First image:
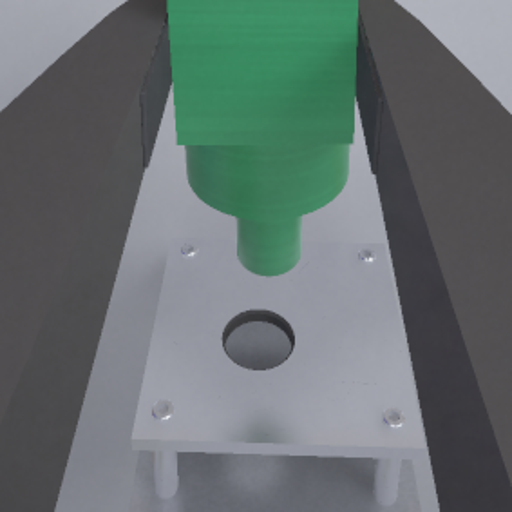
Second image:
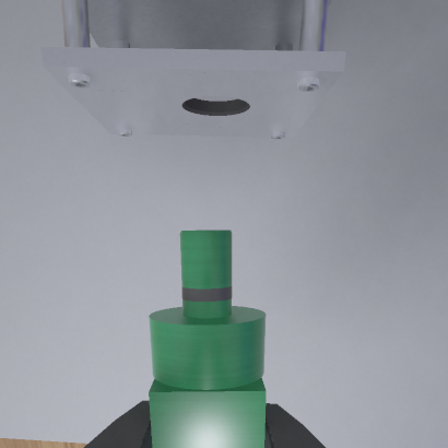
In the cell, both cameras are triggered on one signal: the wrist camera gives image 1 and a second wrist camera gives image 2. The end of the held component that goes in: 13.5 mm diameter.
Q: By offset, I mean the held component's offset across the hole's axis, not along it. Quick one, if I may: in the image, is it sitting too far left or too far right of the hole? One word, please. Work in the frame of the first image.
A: right
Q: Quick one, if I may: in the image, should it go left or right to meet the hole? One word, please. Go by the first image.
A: left
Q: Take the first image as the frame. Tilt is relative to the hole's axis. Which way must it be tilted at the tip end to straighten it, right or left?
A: left
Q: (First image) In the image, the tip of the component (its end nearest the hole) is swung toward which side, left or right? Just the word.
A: right
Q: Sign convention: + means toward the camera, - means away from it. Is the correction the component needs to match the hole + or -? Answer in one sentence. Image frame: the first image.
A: The correction is -.
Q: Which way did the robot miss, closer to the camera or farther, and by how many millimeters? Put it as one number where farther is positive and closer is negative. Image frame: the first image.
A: -5 mm
